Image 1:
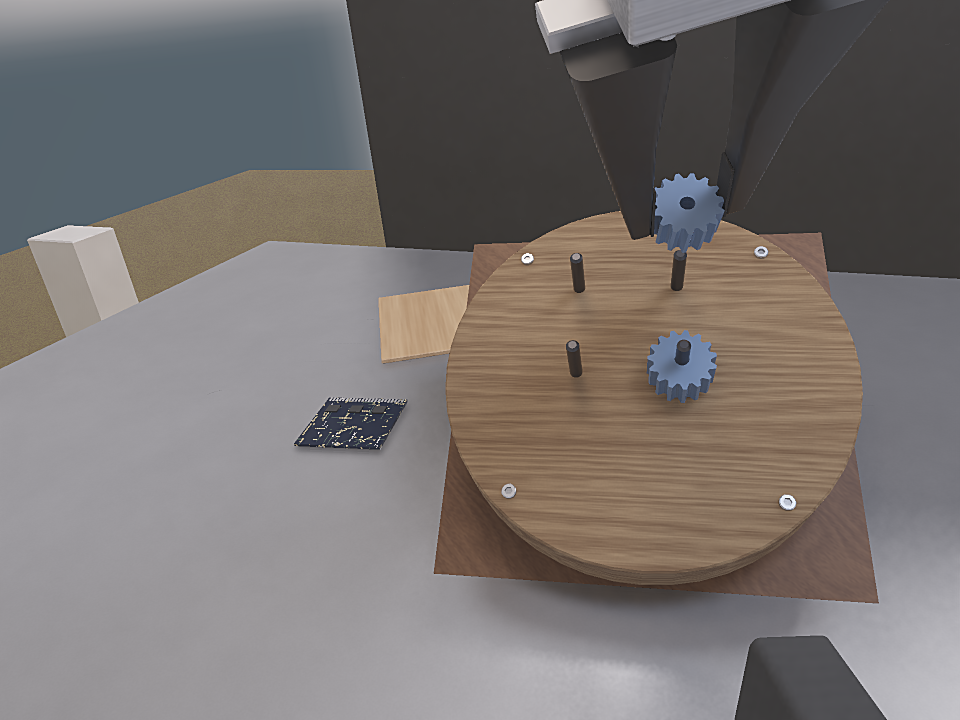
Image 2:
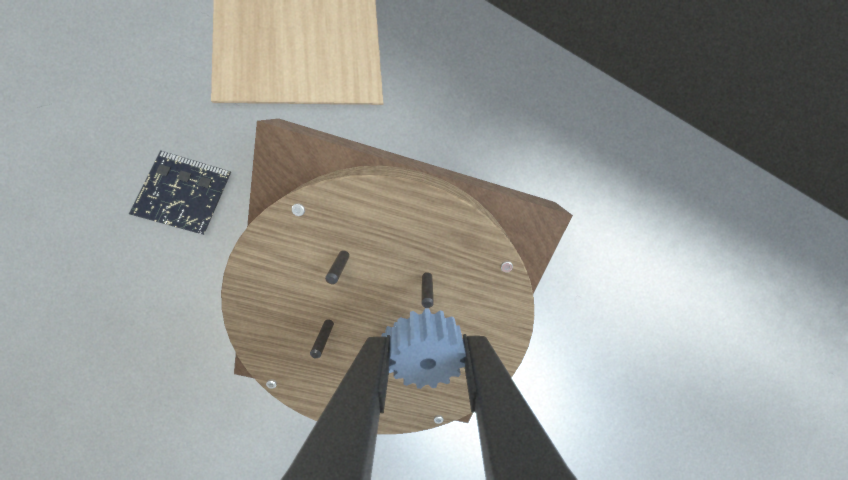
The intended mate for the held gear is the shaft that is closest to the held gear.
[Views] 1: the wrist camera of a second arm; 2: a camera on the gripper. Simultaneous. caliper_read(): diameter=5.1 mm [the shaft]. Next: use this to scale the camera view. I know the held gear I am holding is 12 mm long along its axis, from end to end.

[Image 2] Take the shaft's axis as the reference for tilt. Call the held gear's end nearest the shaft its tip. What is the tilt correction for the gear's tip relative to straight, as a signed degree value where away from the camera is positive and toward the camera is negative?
+7°

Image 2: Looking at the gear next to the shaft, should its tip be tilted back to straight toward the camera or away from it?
Its tip should be tilted back away from the camera.
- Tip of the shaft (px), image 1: (680, 253)
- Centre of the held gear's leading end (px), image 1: (681, 222)
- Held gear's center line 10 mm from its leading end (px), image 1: (686, 206)
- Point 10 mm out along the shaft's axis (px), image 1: (682, 237)
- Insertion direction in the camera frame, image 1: [0.18, 0.46, 0.87]
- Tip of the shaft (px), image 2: (427, 304)
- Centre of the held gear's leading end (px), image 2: (425, 335)
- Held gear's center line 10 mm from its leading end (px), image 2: (427, 358)
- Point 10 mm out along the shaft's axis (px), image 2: (427, 319)
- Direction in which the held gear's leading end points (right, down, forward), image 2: [-0.06, -0.49, 0.87]
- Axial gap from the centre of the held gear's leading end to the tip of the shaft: 19 mm
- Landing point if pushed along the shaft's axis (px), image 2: (425, 304)
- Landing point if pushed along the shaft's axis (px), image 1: (678, 254)

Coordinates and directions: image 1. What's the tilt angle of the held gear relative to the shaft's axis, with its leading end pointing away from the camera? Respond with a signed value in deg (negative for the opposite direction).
+5

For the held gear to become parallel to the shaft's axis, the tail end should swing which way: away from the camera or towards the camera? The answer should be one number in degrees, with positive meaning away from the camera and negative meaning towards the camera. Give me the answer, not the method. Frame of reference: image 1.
+5
